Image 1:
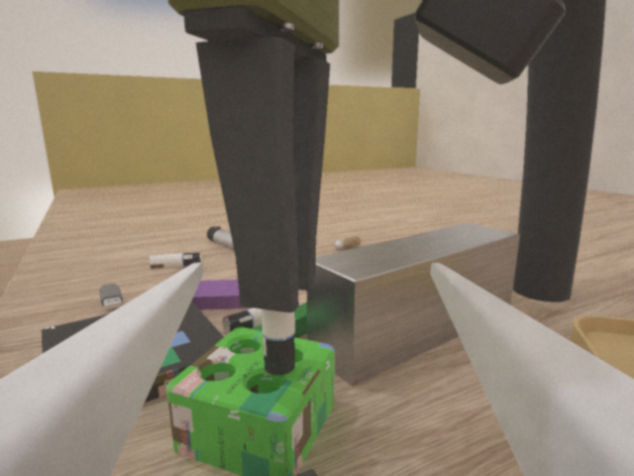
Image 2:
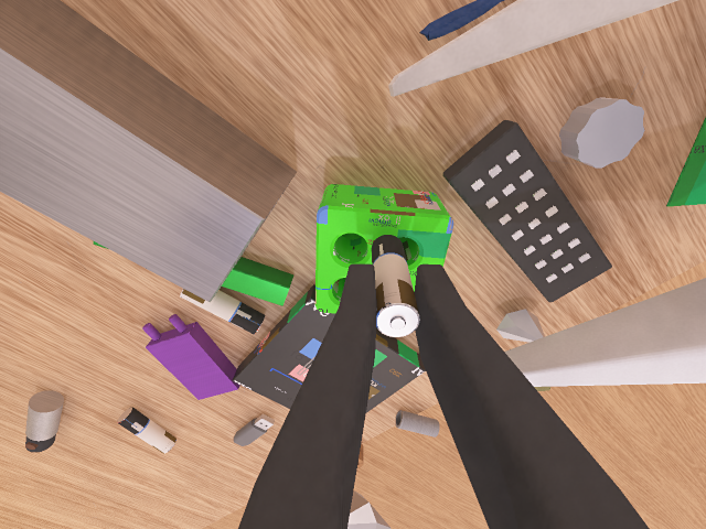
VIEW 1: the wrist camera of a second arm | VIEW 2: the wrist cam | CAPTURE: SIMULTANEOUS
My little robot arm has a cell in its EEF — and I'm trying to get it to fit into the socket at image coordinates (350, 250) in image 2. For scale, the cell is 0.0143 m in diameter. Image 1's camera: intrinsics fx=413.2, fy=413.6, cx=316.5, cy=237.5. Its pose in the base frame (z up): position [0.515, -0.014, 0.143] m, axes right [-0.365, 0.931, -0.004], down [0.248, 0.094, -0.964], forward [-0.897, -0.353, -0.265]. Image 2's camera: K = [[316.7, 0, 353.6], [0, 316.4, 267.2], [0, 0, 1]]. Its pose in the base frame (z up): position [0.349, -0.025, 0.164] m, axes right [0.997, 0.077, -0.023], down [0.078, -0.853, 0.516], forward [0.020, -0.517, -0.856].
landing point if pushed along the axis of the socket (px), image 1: [279, 372]
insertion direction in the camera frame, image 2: [0.02, -0.52, 0.86]
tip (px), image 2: [387, 248]
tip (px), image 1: [279, 366]
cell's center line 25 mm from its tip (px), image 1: [278, 316]
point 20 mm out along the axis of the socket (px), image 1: [286, 316]
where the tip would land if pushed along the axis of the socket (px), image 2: [386, 245]
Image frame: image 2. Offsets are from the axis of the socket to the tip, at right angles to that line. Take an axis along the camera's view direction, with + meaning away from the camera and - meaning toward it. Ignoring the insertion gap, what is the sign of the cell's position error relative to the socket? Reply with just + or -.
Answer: -
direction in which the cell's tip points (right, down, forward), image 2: [0.02, -0.52, 0.86]
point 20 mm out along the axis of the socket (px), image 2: [349, 273]
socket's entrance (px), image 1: [287, 352]
